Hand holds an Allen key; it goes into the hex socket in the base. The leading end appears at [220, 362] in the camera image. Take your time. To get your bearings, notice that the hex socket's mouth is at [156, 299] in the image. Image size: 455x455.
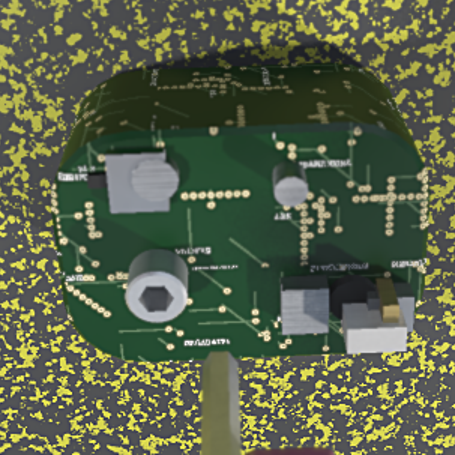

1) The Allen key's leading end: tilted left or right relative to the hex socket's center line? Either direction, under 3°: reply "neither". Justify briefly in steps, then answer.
Leading end at [220, 362]
10 mm back along its center line: [220, 423]
If it were straight, that would be at [220, 422]
The difference has a component of 0.2 px right
At about 8.9 px/mm, that's 0.2 / 8.9 = 0.0 mm
Its tail end leans asin(0.0 / 10) = 0° that way
Answer: neither

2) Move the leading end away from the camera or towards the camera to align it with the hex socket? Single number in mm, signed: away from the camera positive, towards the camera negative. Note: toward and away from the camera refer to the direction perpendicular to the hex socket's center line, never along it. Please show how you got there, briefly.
Leading end at [220, 362], hex socket at [156, 299]
Gap along the axis ≈ 19.6 mm
Pushed straight in, it lands at [219, 269]
Its miss has a component of 31.4 px towards the camera
Scale that way ≈ 5.79 px/mm
Offset = 31.4 / 5.79 = 5.4 mm
Answer: +5.4

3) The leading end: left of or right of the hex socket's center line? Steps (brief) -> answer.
Leading end at [220, 362], hex socket at [156, 299]
Gap along the axis ≈ 19.6 mm
Pushed straight in, it lands at [219, 269]
Its miss has a component of 61.8 px right
Scale that way ≈ 6.99 px/mm
Offset = 61.8 / 6.99 = 8.8 mm
Answer: Right
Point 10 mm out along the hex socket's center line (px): [151, 344]
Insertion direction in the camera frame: [-0.03, -0.40, 0.91]
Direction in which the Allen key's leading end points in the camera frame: [-0.03, -0.42, 0.91]
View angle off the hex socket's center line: 37°
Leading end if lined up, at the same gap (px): [146, 395]
